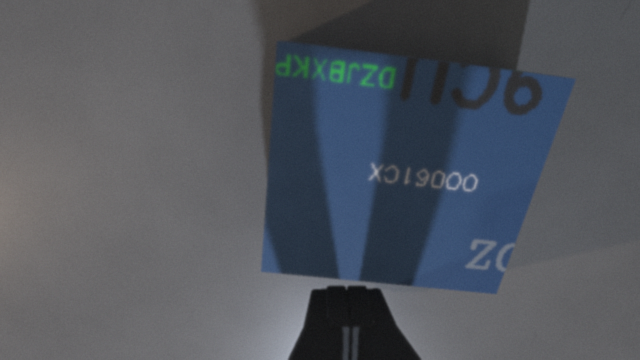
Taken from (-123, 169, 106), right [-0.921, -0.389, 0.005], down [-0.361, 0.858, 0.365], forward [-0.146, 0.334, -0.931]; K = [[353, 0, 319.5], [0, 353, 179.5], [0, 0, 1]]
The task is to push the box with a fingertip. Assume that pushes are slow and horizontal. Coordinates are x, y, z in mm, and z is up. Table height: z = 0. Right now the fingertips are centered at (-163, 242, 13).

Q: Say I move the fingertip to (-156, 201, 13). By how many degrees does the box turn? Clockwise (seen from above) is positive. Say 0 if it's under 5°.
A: 0

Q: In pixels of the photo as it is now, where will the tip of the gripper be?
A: (379, 201)

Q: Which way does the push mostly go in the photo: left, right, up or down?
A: up

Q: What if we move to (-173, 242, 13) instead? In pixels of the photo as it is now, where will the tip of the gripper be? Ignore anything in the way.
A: (372, 320)

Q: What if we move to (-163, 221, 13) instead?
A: (373, 262)

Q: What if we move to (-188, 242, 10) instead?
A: (408, 325)

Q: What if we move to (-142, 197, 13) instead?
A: (341, 171)
